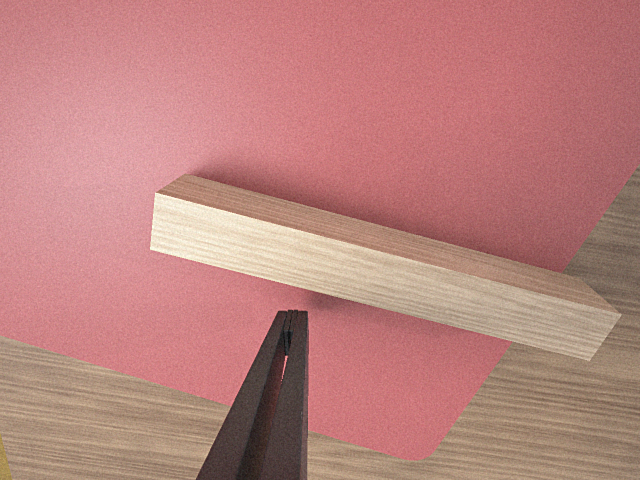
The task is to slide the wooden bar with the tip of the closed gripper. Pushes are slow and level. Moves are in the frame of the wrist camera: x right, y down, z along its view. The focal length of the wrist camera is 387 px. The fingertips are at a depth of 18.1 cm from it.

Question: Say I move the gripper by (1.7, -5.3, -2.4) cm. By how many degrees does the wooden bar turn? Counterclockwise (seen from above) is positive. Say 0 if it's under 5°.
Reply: -25

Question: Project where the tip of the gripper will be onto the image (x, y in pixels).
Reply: (332, 203)

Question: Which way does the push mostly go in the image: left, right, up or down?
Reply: up

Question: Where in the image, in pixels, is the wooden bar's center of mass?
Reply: (382, 265)

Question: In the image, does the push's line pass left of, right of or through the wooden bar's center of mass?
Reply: Left of it

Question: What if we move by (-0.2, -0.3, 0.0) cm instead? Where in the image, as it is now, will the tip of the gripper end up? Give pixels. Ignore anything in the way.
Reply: (290, 315)

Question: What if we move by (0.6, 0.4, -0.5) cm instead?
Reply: (306, 332)
